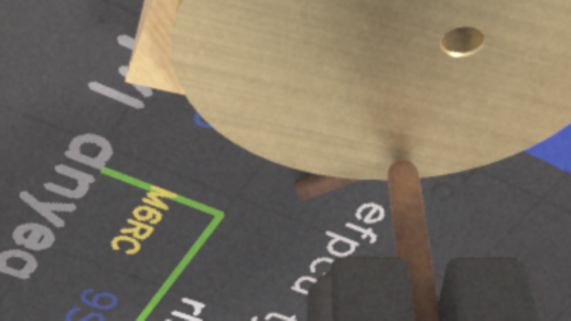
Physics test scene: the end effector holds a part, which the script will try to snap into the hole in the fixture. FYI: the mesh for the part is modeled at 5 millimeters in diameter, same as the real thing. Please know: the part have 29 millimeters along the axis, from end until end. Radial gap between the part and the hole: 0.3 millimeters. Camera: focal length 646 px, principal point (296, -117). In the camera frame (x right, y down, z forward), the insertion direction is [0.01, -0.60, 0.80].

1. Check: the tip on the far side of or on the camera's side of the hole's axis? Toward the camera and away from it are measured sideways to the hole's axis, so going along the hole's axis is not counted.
far side
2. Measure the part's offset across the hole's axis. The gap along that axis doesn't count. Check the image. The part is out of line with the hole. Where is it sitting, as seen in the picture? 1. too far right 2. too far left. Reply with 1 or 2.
2
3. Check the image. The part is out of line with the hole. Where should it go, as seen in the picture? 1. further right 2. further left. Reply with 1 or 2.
1
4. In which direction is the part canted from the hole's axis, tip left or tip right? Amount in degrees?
0.0°
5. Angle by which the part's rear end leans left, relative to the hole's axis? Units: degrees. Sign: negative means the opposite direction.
0.0
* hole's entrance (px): (463, 41)
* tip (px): (401, 161)
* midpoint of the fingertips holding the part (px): (419, 300)
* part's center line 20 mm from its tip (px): (419, 299)
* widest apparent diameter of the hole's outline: 42 px
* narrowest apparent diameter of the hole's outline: 26 px
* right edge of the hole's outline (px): (484, 38)
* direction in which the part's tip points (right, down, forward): [0.01, -0.60, 0.80]
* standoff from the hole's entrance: 0.2 mm
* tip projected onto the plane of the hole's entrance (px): (401, 160)
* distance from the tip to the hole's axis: 30.1 mm
